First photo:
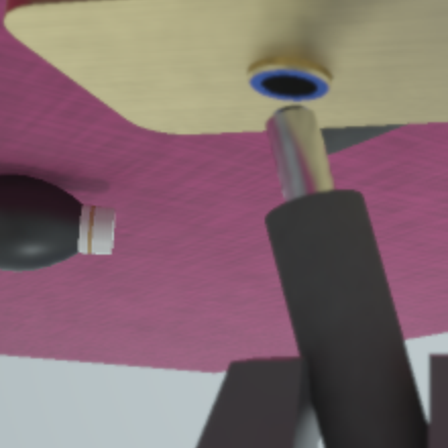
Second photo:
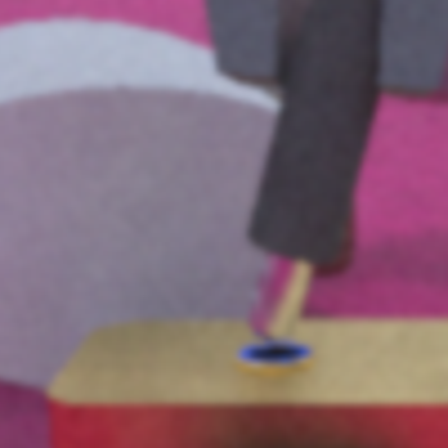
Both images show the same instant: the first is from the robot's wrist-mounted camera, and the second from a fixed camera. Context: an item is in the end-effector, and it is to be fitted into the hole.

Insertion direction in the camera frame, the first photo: [0.01, -0.98, 0.22]
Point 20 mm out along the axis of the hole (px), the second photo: (267, 180)
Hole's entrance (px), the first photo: (289, 85)
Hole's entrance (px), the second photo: (275, 353)
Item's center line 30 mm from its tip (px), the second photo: (334, 87)
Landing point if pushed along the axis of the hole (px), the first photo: (289, 90)

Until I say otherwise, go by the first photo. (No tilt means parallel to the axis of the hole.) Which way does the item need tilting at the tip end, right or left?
Right

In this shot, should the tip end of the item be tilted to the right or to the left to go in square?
It should be tilted to the right.
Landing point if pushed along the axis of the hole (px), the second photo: (269, 356)

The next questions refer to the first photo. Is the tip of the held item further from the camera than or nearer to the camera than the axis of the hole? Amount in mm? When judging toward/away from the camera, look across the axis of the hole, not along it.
Further, 1.3 mm

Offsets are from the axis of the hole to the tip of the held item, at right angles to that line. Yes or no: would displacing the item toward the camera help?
Yes
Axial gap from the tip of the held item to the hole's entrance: 2.6 mm
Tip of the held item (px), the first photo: (288, 113)

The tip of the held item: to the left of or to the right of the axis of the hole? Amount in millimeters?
0.0 mm
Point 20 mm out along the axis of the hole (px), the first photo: (279, 271)
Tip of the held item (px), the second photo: (268, 334)

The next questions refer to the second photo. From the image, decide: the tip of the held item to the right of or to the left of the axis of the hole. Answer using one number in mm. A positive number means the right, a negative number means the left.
-0.6

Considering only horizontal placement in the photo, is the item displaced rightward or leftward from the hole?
It's displaced leftward.
